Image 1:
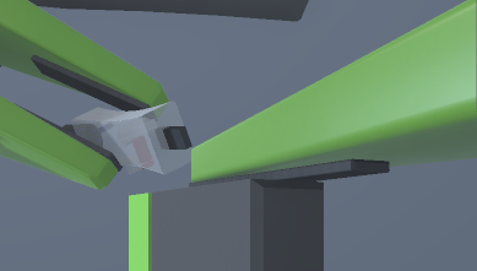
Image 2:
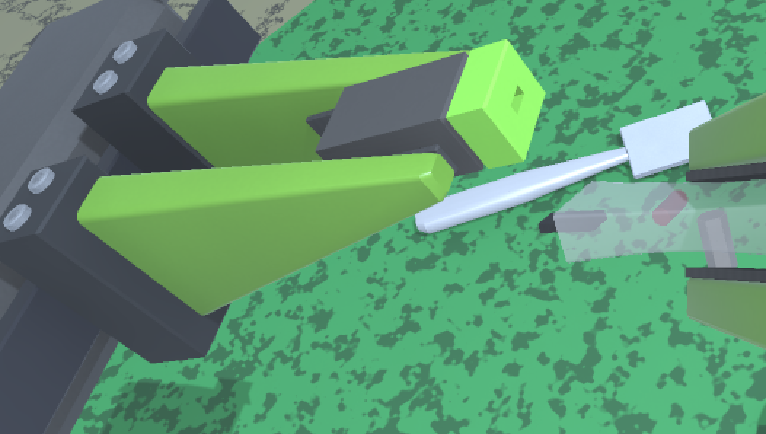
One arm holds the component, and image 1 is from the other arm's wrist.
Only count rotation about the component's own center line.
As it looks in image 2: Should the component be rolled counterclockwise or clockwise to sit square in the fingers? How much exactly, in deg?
27° clockwise
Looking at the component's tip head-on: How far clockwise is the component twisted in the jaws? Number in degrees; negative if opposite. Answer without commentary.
+27
